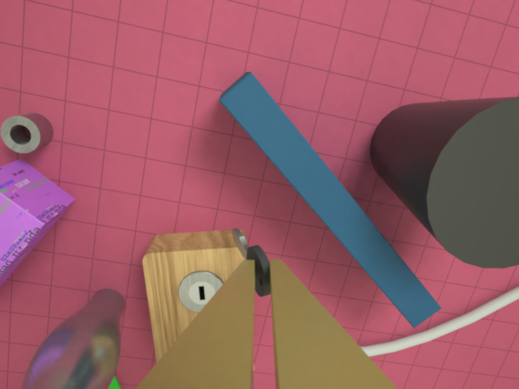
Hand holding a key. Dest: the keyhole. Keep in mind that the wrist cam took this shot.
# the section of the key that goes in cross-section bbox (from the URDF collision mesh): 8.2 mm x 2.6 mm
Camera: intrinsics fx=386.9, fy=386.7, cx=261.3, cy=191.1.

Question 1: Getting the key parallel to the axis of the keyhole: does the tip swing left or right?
Right
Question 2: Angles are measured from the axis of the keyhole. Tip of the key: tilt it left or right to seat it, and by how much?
Right by 19.8°
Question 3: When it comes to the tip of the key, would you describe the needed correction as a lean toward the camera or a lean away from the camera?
Away
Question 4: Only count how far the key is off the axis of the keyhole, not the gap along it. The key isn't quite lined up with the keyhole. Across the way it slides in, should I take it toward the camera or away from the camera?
away
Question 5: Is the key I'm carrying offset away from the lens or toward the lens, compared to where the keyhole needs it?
It's offset toward the lens.
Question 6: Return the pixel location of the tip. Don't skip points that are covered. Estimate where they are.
(234, 230)
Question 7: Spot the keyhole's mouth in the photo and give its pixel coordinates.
(201, 293)
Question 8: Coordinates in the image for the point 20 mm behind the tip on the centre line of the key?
(248, 254)
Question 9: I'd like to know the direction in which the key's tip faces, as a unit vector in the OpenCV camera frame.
[-0.39, -0.47, 0.79]
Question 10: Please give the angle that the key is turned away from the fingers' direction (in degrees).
27.6°
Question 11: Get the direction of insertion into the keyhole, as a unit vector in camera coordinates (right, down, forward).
[-0.08, -0.29, 0.95]
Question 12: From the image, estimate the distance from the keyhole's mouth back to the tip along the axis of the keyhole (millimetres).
6.2 mm
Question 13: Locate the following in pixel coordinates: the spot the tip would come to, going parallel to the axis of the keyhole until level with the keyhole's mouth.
(234, 225)
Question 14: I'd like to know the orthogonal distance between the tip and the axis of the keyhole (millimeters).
43.0 mm
